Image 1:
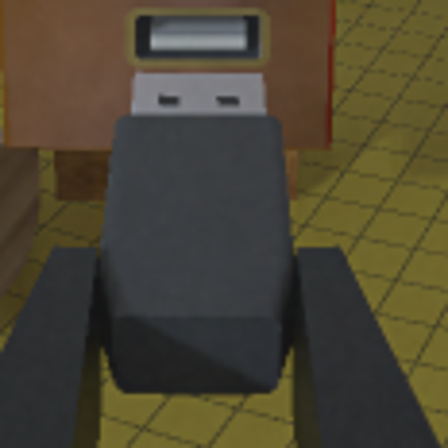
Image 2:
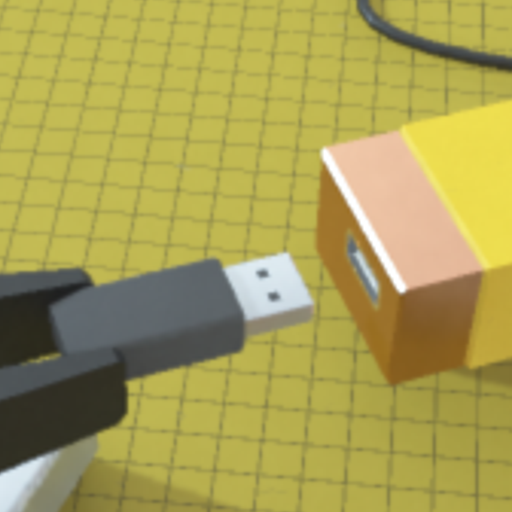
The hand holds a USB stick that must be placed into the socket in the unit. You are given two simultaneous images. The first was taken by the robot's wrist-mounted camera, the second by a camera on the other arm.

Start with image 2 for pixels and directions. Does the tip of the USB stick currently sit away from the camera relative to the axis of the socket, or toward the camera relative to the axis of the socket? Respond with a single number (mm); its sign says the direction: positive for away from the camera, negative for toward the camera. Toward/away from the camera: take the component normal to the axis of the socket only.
0.2
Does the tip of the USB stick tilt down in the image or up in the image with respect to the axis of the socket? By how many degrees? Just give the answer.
0°
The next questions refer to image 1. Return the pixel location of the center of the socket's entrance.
(198, 38)
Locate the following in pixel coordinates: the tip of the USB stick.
(198, 91)
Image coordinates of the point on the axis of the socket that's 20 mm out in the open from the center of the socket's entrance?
(198, 137)
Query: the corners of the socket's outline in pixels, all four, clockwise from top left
(134, 15), (261, 15), (260, 59), (135, 59)
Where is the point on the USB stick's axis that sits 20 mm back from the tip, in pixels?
(197, 205)
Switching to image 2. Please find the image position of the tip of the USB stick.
(300, 286)
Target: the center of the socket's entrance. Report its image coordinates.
(362, 269)
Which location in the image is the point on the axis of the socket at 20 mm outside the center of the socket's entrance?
(248, 298)
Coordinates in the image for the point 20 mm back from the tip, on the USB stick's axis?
(183, 315)
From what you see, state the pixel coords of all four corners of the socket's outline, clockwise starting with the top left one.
(349, 232), (379, 285), (376, 307), (347, 254)
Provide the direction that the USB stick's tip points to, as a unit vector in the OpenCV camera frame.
[0.94, -0.26, 0.23]
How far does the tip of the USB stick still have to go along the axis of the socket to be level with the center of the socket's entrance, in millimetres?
11.0 mm
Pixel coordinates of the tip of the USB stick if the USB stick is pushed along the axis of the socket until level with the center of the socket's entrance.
(362, 270)
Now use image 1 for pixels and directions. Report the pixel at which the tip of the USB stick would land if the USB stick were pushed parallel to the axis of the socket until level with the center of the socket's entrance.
(198, 40)
